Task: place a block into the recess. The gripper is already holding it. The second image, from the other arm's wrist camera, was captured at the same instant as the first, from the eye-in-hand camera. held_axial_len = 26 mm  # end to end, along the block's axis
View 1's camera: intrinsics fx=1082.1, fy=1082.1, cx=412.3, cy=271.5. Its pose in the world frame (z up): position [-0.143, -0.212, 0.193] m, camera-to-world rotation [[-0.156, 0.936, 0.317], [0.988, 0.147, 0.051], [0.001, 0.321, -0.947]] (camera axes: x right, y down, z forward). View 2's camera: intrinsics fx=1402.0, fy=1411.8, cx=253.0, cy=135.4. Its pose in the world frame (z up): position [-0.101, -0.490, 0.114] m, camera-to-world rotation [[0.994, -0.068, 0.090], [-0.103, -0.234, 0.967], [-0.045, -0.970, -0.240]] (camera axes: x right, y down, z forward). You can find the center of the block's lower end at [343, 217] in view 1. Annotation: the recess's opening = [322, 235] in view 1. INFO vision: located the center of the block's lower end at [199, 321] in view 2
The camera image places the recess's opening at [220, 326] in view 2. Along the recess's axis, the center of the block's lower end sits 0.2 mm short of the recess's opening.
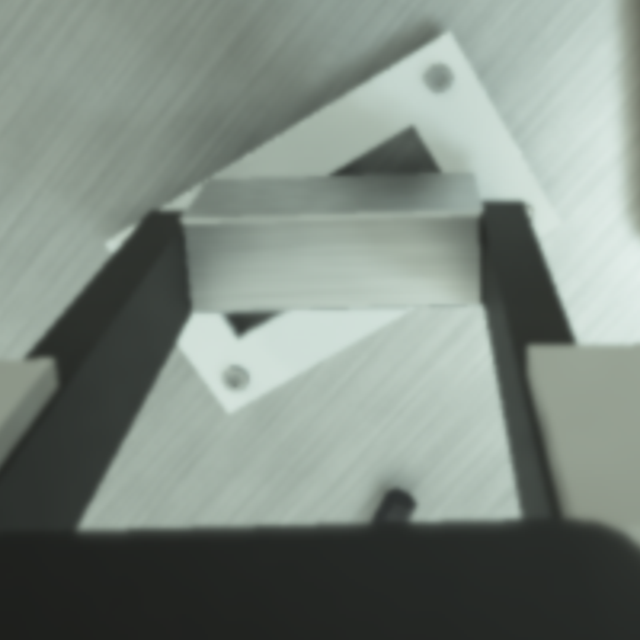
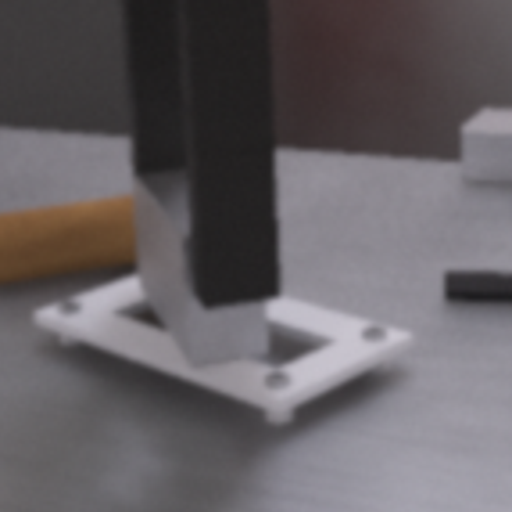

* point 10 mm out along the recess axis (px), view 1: [317, 252]
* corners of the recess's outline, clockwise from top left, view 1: [182, 262], [412, 123], [464, 208], [237, 340]
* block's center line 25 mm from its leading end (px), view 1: [334, 261]
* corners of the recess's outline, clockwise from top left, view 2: [110, 312], [171, 289], [338, 340], [277, 369]
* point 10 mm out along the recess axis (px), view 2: [217, 280]
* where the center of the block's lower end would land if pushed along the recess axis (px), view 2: [199, 321]
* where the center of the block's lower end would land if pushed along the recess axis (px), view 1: [343, 217]

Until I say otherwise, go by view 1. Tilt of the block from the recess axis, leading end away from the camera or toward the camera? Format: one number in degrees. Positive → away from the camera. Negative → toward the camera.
0

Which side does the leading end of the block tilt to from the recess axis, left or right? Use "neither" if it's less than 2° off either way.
neither

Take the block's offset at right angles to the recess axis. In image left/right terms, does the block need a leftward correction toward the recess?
Yes

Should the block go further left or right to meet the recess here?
left

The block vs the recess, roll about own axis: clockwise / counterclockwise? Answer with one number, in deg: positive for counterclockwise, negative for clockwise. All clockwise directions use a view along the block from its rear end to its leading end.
-30

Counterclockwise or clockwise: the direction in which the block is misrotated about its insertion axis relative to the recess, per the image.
clockwise

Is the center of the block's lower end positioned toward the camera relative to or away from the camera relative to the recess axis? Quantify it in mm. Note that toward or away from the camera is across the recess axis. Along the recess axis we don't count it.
toward, 4 mm

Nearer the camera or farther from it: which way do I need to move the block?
Farther from it.
